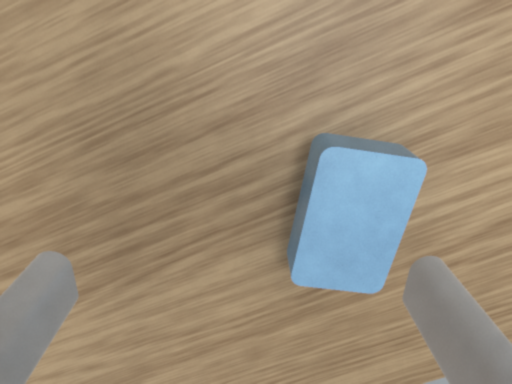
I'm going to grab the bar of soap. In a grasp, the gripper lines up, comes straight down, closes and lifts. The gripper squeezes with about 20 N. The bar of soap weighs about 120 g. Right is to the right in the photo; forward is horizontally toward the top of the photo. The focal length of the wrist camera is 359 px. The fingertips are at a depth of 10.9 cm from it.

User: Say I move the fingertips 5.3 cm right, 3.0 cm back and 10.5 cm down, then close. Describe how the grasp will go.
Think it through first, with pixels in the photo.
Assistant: Open fingertips: [252, 205] and [413, 208]
Their height above the table: 1.5 cm
Way in: clear.
The fingers overlap it by 1.2 cm from their tips.
Width at the pads: 6.0 cm
Once gripped, the pads press on it head-on.
Weight: about 120 g
Center of mass: [348, 216], 0.7 cm horizontally from the middle of where it's gripped
The pads can hold that.
Answer: It's held firmly, and lifts cleanly.
